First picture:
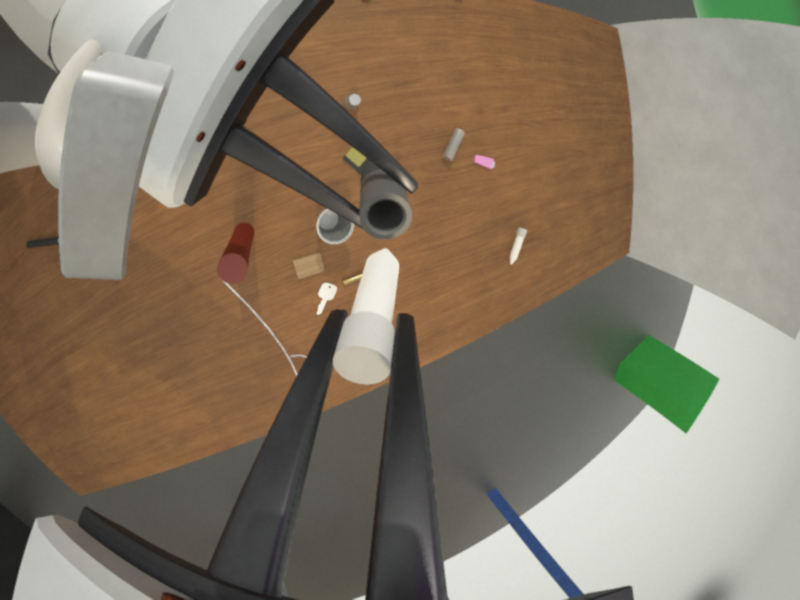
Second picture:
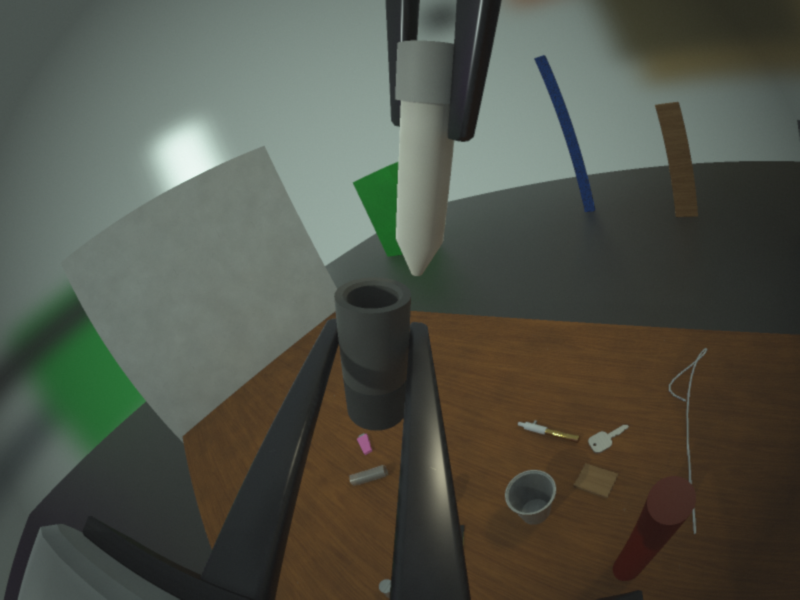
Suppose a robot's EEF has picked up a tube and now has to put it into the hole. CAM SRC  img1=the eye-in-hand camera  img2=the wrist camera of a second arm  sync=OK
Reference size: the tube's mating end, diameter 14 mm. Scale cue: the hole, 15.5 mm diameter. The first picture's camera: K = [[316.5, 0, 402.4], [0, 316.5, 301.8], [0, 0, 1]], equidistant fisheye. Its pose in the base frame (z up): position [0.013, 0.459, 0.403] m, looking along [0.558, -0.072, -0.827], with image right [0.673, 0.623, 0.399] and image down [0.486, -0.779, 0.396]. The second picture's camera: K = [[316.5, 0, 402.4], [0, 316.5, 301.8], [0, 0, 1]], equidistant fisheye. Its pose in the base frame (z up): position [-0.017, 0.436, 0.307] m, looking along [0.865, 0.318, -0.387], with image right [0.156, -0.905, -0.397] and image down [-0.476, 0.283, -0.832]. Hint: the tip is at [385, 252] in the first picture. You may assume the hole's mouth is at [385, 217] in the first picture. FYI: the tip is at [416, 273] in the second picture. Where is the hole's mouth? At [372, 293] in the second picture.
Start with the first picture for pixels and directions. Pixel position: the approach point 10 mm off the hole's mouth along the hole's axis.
[387, 228]

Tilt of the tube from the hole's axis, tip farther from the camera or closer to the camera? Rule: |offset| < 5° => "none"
Farther

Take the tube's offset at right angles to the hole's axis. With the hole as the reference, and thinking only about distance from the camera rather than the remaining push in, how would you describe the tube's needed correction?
Closer to the camera

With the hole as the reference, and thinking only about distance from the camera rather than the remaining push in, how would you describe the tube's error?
Further from the camera than the target

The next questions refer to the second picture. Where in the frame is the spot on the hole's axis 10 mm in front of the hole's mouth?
[371, 261]

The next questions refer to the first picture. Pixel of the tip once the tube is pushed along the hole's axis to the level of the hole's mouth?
[385, 248]

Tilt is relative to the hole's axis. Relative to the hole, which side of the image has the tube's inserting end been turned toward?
Right

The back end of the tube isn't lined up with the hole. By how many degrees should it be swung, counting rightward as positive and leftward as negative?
+9°

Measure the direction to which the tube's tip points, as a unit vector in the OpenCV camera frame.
[0.06, -0.61, 0.79]

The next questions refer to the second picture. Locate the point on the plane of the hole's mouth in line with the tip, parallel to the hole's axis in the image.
[416, 280]

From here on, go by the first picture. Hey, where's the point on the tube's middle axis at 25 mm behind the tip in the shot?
[378, 283]

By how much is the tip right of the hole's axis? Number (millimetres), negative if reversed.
-1.7

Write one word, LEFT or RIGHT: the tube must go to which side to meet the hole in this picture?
RIGHT

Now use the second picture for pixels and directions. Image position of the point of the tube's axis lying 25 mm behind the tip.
[422, 198]

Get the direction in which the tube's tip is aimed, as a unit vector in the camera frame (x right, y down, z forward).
[-0.04, 0.77, 0.64]
